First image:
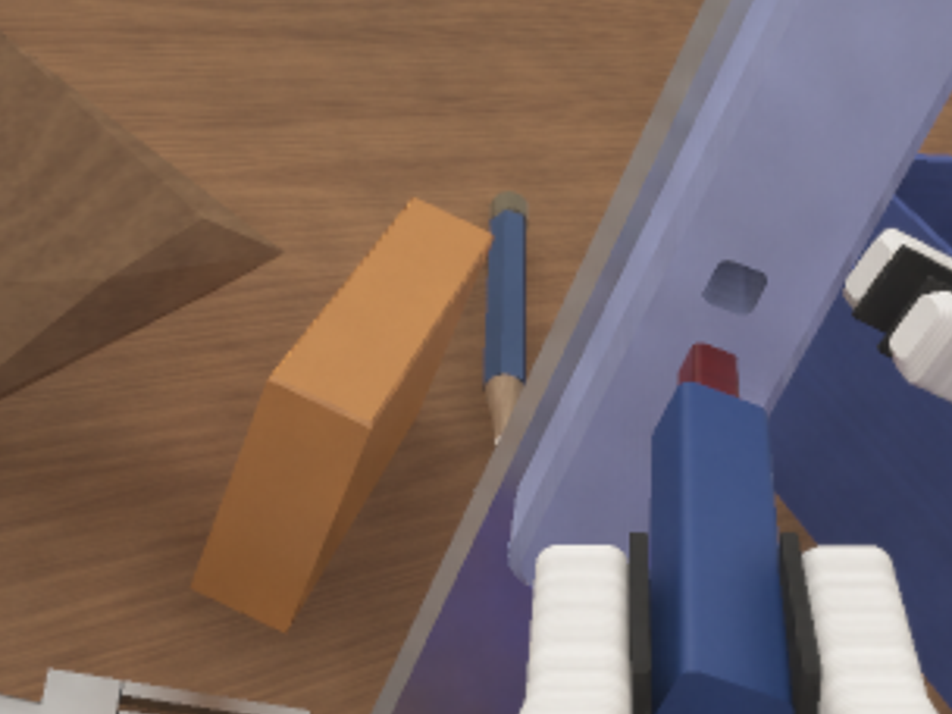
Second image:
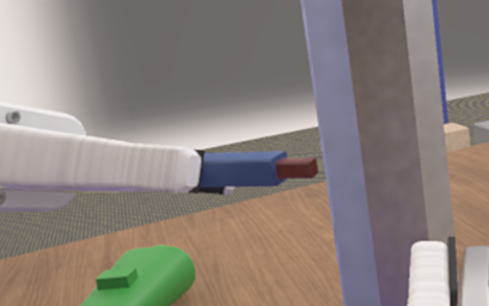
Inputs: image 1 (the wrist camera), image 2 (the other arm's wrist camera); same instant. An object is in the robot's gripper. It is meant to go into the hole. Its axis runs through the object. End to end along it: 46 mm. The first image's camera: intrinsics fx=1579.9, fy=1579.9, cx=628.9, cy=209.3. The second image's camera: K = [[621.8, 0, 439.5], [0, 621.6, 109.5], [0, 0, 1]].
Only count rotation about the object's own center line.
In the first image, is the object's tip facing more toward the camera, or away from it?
Away

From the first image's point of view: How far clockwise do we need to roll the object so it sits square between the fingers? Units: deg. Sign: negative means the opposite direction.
-22

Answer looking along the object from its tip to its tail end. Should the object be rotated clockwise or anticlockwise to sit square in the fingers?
Clockwise

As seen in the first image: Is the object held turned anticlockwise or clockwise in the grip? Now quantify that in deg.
22 degrees clockwise

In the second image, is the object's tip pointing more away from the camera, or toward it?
Toward
